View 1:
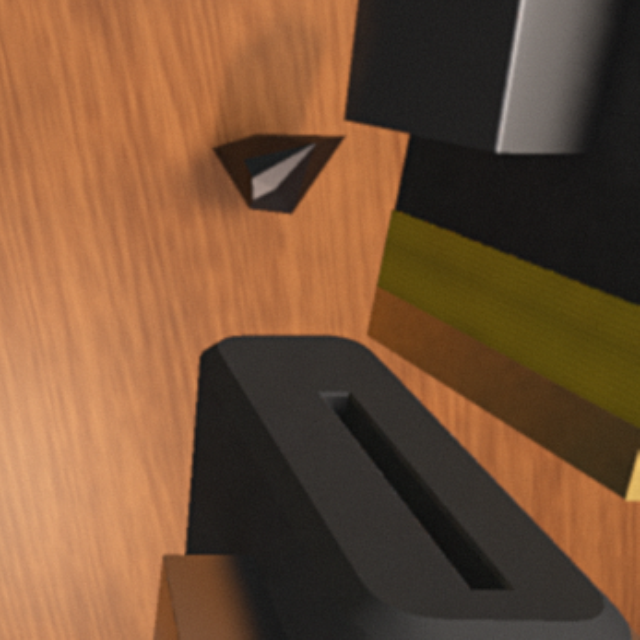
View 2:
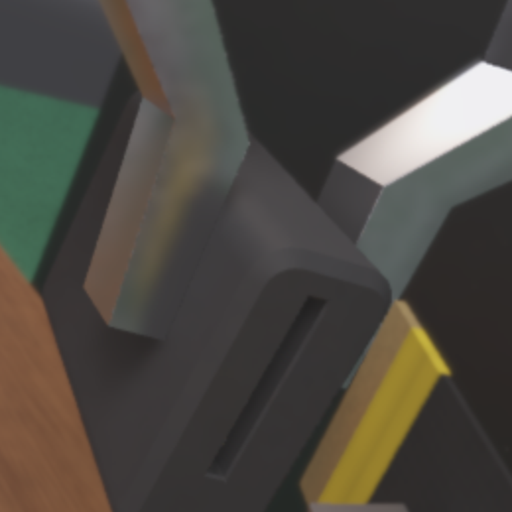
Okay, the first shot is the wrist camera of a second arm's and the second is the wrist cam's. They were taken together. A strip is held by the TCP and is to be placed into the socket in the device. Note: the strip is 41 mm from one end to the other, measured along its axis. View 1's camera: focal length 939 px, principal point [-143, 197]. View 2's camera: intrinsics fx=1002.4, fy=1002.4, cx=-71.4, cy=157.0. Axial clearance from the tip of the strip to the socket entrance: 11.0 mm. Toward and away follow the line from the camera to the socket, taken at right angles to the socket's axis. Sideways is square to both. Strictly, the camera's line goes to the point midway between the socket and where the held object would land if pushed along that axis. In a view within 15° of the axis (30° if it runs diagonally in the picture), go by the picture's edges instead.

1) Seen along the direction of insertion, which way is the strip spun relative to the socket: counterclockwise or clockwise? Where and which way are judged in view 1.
It's spun counterclockwise.

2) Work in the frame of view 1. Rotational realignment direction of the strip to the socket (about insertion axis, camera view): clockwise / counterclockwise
clockwise

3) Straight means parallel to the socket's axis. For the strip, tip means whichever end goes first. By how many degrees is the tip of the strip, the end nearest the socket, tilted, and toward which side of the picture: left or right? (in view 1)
3° to the left

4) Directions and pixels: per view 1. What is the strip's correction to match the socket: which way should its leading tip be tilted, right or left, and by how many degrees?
Right, 3 degrees

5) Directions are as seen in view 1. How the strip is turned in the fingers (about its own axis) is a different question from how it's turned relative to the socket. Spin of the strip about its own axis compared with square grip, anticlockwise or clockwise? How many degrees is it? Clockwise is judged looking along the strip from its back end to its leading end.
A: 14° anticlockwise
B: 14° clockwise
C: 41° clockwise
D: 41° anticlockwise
B

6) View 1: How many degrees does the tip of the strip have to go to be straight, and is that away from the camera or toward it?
7°, away from the camera

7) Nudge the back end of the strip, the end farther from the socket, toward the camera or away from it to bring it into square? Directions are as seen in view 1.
Toward the camera

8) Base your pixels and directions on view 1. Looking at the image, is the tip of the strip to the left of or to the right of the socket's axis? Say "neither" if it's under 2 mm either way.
Right

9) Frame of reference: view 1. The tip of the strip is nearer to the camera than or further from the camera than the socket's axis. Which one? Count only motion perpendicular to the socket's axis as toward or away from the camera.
Nearer
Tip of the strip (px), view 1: [479, 402]
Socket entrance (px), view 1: [400, 474]
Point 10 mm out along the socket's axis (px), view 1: [418, 357]
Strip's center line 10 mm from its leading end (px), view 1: [513, 255]
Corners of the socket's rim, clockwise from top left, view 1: [322, 393], [348, 393], [508, 587], [471, 586]
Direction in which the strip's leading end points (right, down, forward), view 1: [-0.06, 0.97, 0.23]
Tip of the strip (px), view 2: [349, 397]
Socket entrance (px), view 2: [265, 392]
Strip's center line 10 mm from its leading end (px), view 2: [386, 475]
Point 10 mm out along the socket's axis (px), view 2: [303, 454]
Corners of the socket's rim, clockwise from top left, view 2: [309, 297], [328, 303], [224, 478], [207, 474]
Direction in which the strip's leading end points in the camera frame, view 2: [0.05, -0.46, 0.89]
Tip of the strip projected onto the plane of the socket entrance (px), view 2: [302, 332]
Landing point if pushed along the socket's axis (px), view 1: [453, 544]
